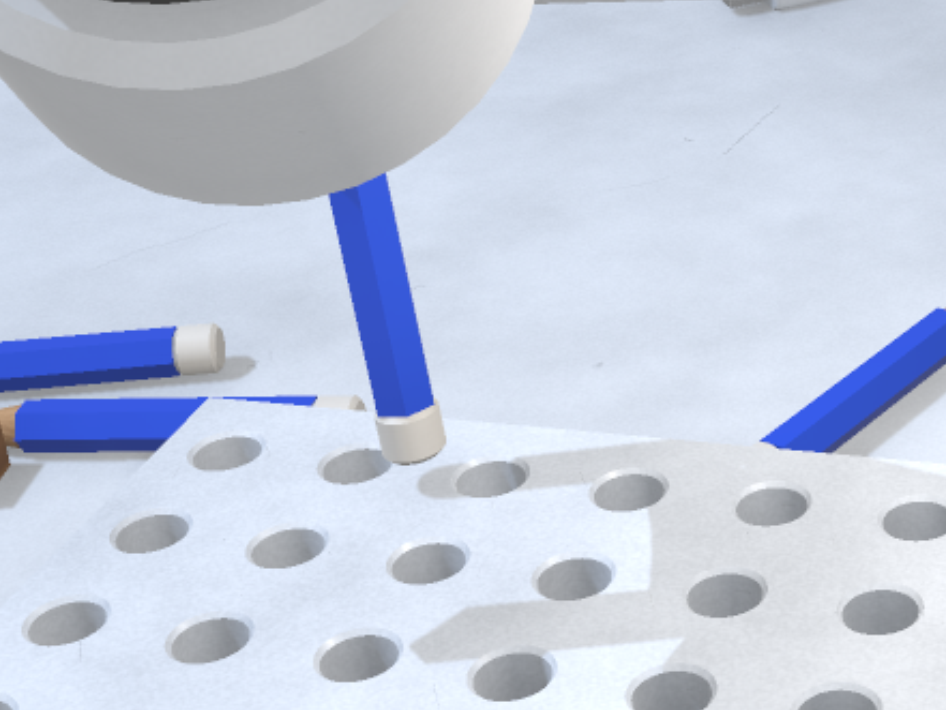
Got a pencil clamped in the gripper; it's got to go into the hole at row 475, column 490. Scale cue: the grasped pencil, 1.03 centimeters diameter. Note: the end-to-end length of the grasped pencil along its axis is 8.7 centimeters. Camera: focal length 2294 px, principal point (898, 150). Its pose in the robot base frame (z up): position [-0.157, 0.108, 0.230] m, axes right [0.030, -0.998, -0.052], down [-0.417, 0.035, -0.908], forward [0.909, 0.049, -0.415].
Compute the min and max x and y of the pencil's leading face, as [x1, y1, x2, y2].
[389, 440, 441, 465]
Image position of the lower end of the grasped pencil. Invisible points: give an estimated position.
(415, 452)
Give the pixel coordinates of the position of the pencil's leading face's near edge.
(416, 463)
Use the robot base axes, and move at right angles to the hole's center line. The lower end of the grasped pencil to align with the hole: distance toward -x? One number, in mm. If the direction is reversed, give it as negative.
-2
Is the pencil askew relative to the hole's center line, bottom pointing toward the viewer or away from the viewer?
toward
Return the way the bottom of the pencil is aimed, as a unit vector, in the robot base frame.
[-0.08, -0.07, -0.99]
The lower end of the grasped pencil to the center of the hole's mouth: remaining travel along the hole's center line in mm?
6 mm
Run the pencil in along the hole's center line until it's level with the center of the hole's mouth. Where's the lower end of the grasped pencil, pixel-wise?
(420, 483)
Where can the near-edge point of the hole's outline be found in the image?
(493, 494)
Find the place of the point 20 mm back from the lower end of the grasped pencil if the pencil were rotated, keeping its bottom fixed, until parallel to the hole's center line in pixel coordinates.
(397, 343)
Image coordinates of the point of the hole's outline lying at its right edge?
(525, 469)
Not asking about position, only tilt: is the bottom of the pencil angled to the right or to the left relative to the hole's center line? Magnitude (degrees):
3° right
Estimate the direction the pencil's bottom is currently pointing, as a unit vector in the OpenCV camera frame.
[0.12, 0.93, 0.34]
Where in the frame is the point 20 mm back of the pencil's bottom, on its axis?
(391, 339)
